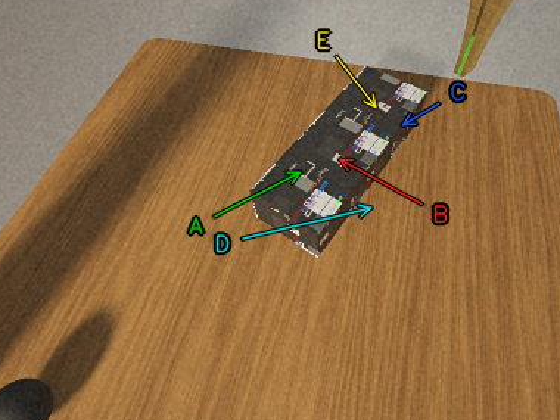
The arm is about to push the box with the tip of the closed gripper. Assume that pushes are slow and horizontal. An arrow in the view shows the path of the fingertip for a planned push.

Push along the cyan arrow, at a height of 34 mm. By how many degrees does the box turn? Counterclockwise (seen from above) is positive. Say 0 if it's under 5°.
27
